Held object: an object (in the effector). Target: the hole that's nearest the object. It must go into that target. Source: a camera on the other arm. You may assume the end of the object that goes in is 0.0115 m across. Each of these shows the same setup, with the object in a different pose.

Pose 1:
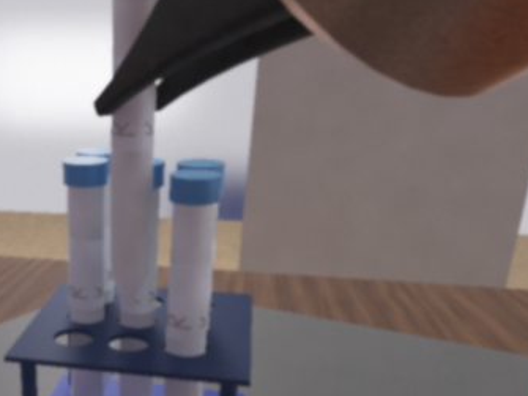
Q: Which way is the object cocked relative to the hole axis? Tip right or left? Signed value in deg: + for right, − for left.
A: 0
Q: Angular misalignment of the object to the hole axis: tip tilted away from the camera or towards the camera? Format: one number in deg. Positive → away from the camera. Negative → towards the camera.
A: 0
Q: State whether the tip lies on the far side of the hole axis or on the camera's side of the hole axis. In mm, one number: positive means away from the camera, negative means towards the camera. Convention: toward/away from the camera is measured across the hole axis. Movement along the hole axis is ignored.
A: 0.0
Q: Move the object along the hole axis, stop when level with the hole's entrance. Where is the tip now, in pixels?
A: (128, 341)

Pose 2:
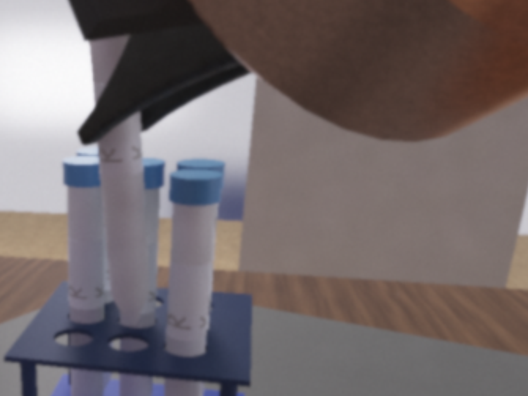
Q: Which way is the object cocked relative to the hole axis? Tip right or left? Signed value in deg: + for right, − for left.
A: +5
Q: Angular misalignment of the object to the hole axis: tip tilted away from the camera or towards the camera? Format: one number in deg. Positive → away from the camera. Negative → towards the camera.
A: +3
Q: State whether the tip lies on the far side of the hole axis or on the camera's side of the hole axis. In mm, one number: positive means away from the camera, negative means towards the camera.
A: -1.6
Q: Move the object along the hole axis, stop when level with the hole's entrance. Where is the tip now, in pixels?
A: (131, 344)

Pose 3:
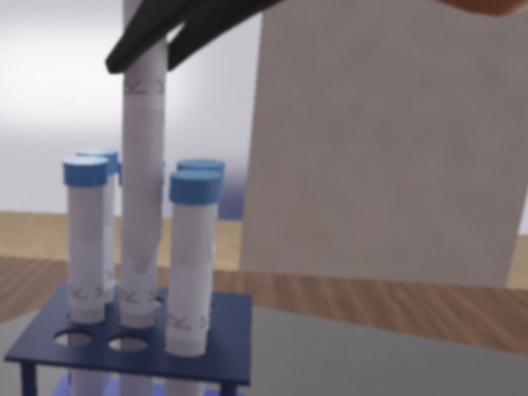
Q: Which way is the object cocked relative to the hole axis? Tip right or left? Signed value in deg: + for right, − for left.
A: 0
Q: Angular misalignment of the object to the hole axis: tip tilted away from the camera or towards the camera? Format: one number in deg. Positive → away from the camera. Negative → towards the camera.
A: -2
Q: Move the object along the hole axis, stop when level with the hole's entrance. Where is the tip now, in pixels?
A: (138, 341)

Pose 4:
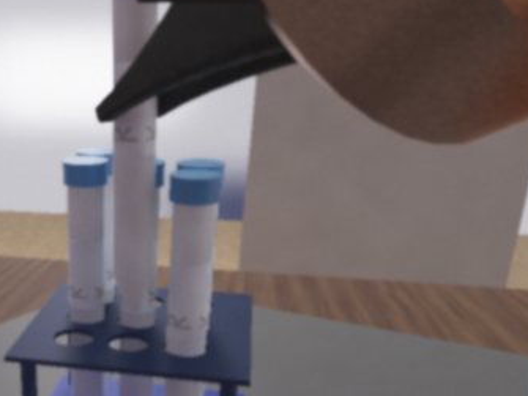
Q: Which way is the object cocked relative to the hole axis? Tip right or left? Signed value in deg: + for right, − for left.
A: +1
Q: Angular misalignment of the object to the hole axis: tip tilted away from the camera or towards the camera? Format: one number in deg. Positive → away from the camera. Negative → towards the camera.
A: -1
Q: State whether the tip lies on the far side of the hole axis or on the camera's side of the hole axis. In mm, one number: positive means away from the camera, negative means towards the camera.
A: -1.6
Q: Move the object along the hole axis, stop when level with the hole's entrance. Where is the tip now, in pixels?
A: (132, 344)

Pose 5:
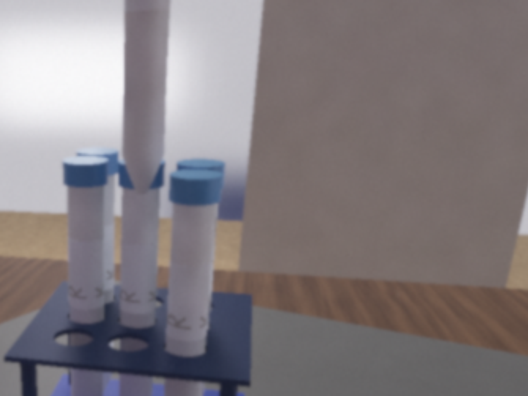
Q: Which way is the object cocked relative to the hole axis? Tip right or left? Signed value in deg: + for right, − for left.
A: 0
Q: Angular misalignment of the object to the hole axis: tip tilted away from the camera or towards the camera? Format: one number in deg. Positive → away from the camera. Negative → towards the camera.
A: -1
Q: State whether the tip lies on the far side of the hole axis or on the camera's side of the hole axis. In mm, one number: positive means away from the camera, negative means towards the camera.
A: +1.5
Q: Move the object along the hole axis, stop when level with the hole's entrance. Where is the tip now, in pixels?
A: (137, 340)
